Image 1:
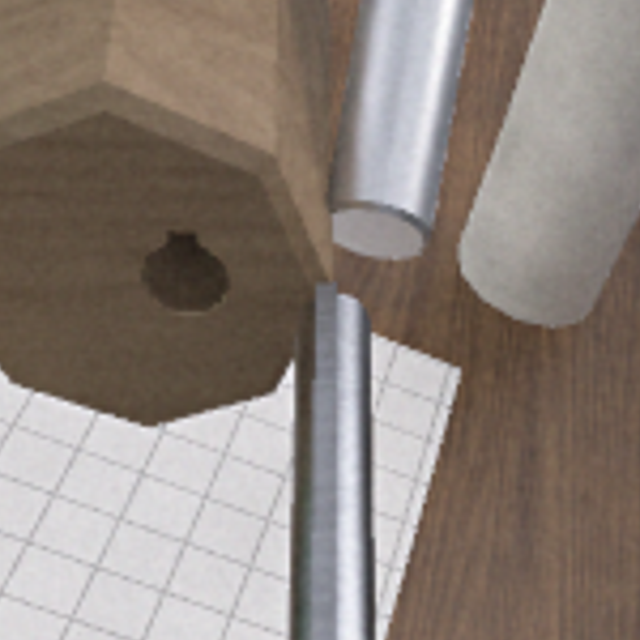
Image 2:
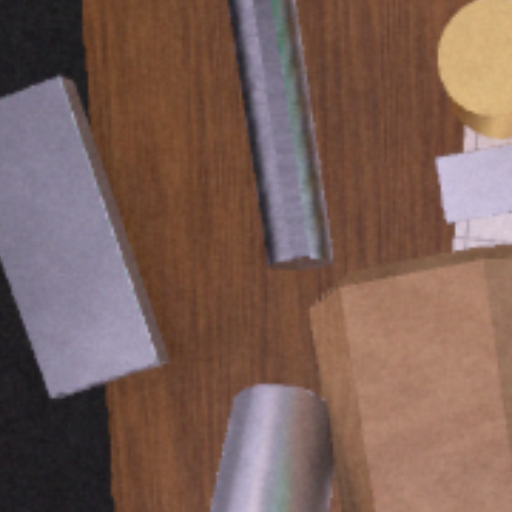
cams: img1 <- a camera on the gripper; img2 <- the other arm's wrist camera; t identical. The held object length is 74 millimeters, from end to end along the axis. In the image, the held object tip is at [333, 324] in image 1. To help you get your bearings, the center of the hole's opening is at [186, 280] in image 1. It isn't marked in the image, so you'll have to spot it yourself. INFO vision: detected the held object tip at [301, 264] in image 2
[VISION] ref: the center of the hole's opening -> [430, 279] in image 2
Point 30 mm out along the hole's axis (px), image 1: [169, 510]
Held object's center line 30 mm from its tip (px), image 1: [332, 559]
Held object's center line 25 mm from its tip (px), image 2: [268, 48]
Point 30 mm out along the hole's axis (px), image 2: [391, 19]
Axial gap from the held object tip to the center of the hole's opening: 4 mm
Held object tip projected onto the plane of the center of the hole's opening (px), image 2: [306, 296]
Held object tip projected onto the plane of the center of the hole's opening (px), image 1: [333, 298]
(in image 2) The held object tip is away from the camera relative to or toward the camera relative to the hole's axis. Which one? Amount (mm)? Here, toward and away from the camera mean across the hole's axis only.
Away, 3 mm
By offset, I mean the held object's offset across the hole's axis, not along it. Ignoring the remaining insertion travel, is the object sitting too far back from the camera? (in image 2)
Yes.
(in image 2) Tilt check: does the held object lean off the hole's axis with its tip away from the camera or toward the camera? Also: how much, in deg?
Away, 0.1°
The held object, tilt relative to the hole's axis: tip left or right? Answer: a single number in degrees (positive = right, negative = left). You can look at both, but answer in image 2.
-0.6
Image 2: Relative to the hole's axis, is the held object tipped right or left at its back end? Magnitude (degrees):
Right, 0.6°
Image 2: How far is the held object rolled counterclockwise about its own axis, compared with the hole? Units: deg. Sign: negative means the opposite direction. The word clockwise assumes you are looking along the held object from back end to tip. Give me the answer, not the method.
+10.6
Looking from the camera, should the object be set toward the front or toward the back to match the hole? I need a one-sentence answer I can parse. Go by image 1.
It should be set toward the front.
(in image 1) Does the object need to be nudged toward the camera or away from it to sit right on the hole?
Toward it
